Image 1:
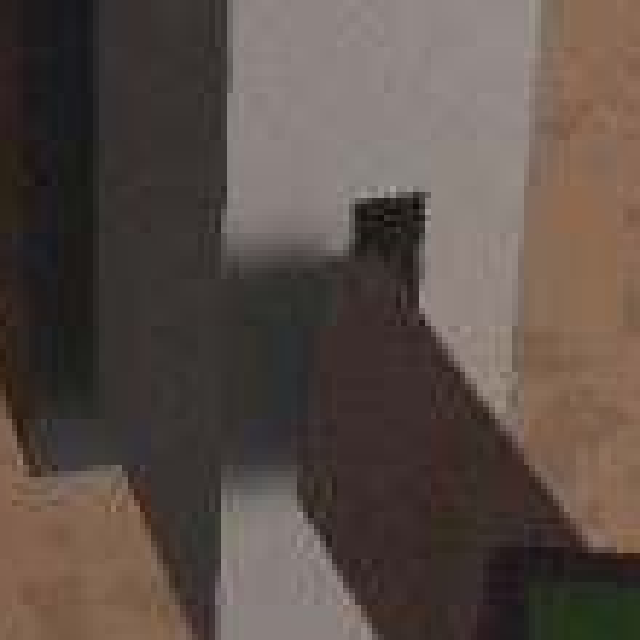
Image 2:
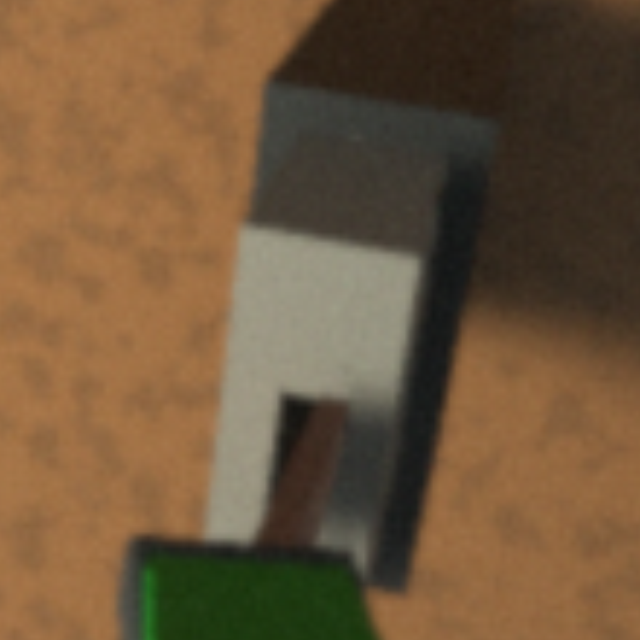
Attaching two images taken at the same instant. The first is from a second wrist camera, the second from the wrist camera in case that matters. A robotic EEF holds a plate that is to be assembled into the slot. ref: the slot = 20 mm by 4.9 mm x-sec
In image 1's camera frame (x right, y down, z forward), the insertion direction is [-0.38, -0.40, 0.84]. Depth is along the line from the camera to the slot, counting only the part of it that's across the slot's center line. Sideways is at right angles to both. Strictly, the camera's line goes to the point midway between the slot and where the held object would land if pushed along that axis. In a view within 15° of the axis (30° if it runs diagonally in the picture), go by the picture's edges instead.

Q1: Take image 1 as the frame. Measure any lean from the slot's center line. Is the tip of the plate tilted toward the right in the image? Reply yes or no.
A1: no
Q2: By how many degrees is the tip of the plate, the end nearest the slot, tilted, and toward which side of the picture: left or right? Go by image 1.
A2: 2° to the left
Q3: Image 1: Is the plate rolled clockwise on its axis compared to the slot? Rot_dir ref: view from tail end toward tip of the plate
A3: yes
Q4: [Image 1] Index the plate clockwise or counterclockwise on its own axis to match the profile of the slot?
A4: counterclockwise
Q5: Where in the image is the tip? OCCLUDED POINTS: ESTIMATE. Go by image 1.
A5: (334, 378)
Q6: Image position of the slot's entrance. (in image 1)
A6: (381, 330)
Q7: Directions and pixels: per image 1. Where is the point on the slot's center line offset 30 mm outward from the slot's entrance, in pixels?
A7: (562, 617)
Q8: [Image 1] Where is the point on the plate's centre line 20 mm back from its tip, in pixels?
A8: (455, 566)
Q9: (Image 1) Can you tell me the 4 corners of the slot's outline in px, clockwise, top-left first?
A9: (352, 201), (426, 191), (409, 449), (339, 460)
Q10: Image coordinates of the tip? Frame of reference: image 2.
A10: (320, 467)
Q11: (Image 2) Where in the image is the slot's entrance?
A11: (290, 469)
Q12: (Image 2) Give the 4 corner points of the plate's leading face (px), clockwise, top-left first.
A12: (321, 393), (352, 401), (319, 536), (290, 528)
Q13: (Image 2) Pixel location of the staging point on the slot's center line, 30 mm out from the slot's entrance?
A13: (229, 622)
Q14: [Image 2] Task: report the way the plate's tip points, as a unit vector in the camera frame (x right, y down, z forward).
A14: [0.32, -0.32, 0.89]
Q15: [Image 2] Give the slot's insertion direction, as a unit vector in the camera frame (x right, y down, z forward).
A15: [0.29, -0.33, 0.90]
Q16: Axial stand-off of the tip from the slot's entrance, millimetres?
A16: 1.5 mm
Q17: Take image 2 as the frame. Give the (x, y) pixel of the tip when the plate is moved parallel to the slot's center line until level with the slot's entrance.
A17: (323, 460)
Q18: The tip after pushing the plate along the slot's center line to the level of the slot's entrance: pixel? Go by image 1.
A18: (327, 365)
